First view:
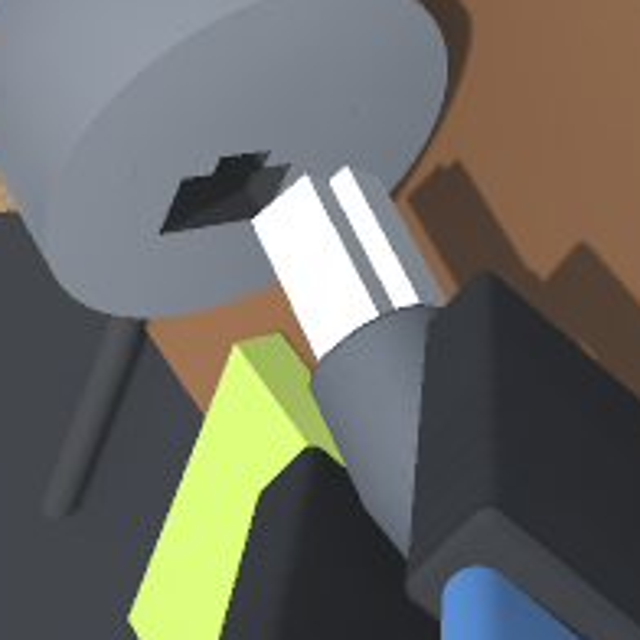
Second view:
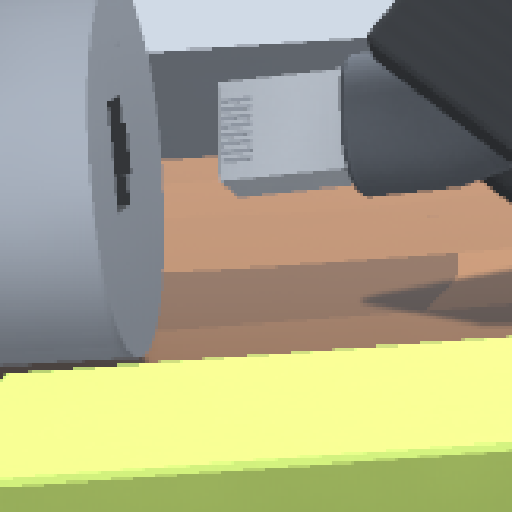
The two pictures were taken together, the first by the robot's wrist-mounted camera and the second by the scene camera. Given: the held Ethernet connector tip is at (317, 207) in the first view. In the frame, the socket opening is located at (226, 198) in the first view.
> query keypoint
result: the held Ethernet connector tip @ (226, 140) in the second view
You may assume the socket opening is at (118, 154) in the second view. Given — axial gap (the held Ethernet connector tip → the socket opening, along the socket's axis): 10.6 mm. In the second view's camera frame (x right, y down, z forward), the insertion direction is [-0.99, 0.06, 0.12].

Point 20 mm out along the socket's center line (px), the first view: (331, 355)
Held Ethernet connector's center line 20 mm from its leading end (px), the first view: (416, 400)
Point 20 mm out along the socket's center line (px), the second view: (298, 142)
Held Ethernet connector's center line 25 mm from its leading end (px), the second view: (441, 116)
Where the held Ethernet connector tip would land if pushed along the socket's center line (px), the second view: (134, 146)
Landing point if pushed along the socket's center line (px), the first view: (260, 127)
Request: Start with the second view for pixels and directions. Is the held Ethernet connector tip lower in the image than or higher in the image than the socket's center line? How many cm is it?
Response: Higher, 0.07 cm
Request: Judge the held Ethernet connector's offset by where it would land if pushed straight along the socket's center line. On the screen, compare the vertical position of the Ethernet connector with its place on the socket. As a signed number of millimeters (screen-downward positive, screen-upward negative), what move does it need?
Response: +0.7 mm
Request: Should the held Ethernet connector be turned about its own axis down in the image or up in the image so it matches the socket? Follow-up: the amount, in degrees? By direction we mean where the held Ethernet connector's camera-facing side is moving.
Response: Down, 24 degrees
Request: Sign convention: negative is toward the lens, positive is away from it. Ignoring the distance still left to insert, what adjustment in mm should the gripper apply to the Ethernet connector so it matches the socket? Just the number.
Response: -9.1
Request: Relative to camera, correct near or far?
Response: Near
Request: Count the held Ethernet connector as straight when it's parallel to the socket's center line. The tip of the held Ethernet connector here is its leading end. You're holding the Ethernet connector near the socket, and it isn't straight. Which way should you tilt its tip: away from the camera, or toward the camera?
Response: toward
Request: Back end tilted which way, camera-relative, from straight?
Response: Toward the camera.
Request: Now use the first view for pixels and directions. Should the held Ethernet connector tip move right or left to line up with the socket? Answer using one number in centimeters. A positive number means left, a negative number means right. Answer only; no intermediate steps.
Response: 0.64
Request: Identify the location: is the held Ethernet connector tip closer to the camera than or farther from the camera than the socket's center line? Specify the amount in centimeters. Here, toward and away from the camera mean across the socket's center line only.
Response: Closer, 0.66 cm
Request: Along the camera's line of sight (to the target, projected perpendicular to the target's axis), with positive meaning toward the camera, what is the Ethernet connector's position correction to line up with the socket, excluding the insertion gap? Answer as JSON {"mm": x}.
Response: {"mm": -6.6}
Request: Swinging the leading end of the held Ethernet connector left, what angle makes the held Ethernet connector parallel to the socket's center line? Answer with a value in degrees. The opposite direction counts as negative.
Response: 7
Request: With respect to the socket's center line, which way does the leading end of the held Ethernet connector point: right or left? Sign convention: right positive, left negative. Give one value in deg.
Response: 7
